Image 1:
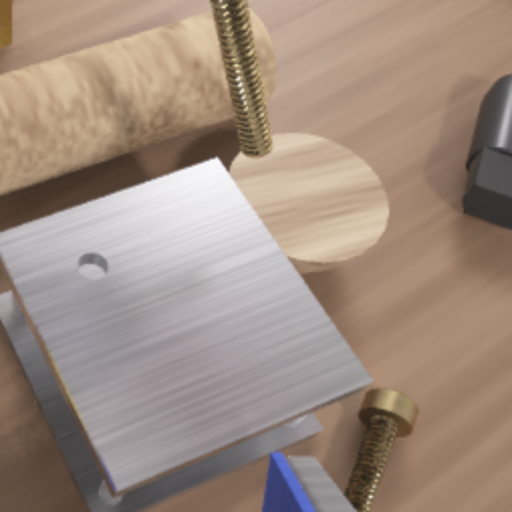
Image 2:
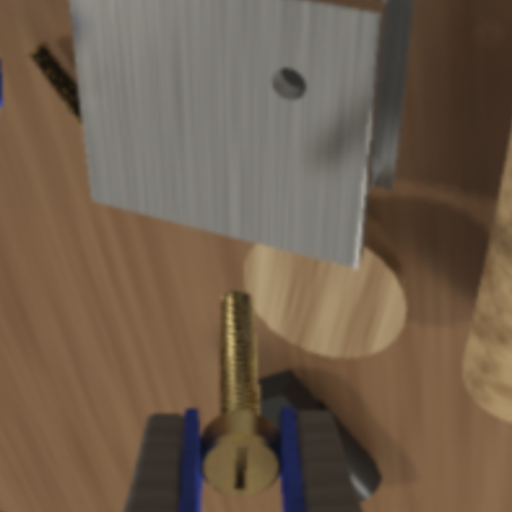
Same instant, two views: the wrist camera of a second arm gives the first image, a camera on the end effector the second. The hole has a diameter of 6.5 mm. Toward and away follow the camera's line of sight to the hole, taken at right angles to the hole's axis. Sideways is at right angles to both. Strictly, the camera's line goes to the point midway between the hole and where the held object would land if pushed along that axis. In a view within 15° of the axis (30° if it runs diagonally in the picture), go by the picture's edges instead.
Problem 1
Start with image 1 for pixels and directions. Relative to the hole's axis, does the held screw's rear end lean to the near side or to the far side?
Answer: far side
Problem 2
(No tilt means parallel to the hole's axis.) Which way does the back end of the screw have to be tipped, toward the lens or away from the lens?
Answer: Toward the lens
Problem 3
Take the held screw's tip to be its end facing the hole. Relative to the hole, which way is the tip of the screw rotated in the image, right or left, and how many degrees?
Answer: Right, 26 degrees
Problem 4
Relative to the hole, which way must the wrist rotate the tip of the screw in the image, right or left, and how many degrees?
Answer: Left, 26 degrees
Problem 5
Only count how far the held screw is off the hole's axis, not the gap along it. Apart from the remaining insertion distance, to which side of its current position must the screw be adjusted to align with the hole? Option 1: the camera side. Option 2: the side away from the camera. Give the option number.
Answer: 1
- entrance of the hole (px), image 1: (92, 265)
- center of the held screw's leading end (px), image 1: (257, 149)
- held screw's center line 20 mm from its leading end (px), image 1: (240, 60)
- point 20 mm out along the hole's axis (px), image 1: (103, 210)
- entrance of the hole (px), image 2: (288, 84)
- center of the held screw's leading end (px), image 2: (237, 302)
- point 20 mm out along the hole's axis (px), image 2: (247, 144)
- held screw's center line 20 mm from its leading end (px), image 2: (238, 365)
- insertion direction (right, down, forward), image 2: [0.36, -0.57, 0.74]
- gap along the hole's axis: 23 mm
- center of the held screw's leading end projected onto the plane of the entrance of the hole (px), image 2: (281, 224)
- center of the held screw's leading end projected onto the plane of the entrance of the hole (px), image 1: (226, 219)
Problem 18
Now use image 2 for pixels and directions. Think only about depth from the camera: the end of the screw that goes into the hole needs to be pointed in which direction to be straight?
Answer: Toward the camera
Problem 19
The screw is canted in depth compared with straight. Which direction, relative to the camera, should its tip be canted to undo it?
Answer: Toward the camera
